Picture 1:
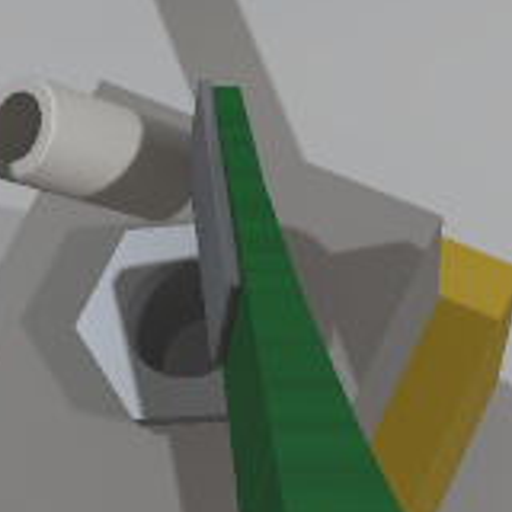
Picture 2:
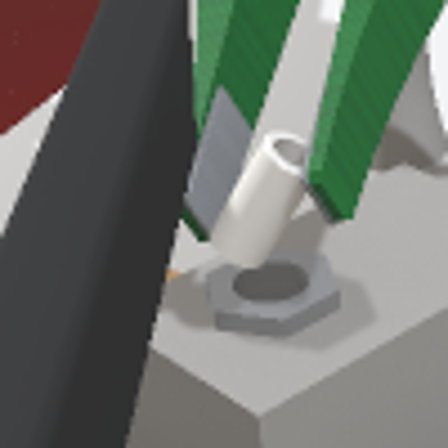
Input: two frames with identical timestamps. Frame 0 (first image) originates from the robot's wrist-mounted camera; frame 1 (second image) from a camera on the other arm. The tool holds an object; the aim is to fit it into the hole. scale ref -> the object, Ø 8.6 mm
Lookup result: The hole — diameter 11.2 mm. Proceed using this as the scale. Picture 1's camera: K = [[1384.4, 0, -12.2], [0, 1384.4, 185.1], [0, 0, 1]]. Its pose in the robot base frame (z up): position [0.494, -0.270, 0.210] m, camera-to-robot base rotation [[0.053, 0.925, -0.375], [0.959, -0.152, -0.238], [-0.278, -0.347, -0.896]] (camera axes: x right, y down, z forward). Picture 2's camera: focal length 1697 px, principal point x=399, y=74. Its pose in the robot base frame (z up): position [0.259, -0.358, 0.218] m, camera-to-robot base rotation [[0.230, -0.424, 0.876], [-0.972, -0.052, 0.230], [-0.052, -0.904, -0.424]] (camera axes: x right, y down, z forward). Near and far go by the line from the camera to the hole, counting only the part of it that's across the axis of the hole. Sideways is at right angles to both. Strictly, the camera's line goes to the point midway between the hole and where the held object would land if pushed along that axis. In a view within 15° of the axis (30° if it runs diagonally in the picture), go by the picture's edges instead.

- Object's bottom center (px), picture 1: x=161, y=172
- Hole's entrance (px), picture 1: x=185, y=318
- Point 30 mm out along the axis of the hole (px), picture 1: x=123, y=210
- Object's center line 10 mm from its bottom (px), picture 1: x=82, y=147
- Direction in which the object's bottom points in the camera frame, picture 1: [0.74, 0.20, 0.65]
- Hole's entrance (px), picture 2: x=271, y=281
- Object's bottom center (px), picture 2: x=237, y=245
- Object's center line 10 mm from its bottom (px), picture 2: x=269, y=193
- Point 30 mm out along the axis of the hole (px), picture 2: x=253, y=96
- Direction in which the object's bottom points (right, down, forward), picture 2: [-0.47, 0.75, 0.47]
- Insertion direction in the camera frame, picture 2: [0.05, 0.90, 0.42]
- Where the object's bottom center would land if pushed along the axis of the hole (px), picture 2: x=245, y=318
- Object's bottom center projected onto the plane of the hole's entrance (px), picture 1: x=182, y=217
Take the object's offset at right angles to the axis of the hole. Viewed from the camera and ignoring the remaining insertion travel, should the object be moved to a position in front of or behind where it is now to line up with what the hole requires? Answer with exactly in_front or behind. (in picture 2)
behind
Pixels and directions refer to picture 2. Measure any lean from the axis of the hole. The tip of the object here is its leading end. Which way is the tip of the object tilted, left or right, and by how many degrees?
Left, 29.6 degrees
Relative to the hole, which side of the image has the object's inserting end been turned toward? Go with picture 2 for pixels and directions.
Left
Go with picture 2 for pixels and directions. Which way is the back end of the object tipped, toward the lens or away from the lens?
Toward the lens
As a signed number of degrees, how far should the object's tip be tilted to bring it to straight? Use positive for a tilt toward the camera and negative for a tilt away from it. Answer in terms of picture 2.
+11.2°
